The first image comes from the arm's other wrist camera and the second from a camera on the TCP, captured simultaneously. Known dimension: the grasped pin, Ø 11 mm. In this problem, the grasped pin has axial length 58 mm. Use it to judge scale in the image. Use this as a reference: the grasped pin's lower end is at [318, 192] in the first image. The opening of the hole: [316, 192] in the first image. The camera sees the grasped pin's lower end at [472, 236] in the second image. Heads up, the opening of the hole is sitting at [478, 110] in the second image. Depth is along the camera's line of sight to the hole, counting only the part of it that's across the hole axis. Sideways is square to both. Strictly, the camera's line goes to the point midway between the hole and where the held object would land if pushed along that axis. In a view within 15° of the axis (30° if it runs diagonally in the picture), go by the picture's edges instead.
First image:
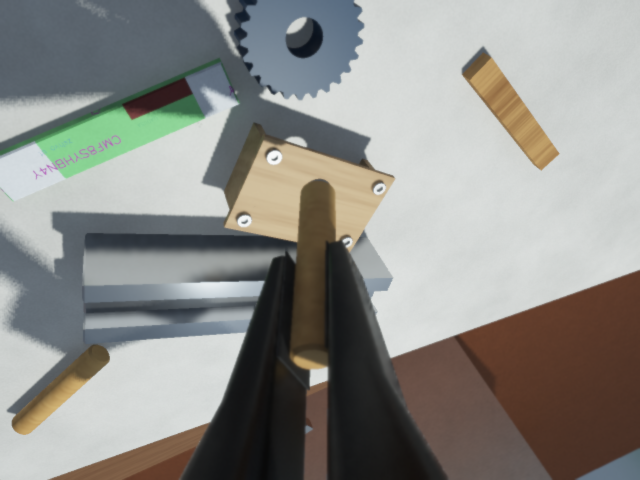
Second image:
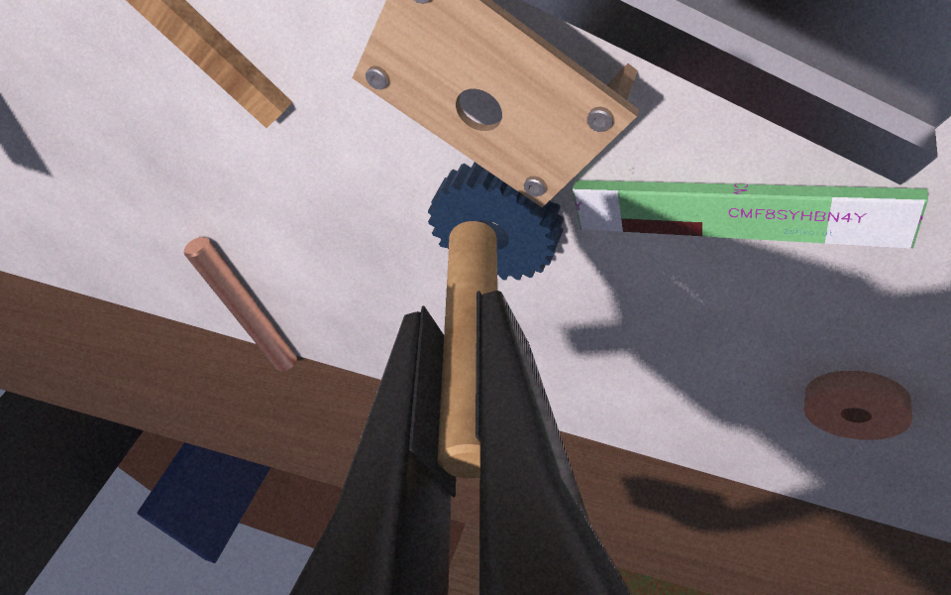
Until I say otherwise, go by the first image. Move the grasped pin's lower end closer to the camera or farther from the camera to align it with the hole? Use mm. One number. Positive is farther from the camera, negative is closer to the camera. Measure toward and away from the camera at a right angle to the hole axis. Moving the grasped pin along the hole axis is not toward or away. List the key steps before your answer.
The first image: tip at [318, 192], hole at [316, 192]
The second image: tip at [472, 236], hole at [478, 110]
Let g be the gap along the axis, d the offset away from the first image's camera, and s the offset to the right in the first image
s ≈ 0.4 mm
In the first image it looks 0.3 mm out along the axis: 0.62 g + 0.78 d = 0.3
In the second image it looks 24.8 mm out along the axis: 0.66 g - 0.5 d + 0.56 s = 24.8
Solving: g = 23.4 mm, d = -18.2 mm
Final answer: 18.2
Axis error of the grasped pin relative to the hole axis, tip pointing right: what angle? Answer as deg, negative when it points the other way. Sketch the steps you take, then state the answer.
Tip at [318, 192]
50 mm back along its center line: [314, 329]
If it were straight, that would be at [385, 306]
The difference has a component of 72.7 px left
At about 4.18 px/mm, that's 72.7 / 4.18 = 17.4 mm
Its tail end leans asin(17.4 / 50) = 20° that way, so its tip points right
Final answer: 20
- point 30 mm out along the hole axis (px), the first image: [345, 241]
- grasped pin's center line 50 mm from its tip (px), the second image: [469, 423]
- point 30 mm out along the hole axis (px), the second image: [429, 196]
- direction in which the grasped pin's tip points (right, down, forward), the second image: [0.01, -0.73, 0.69]
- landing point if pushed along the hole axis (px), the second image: [504, 171]
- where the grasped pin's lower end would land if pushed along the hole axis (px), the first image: [296, 156]
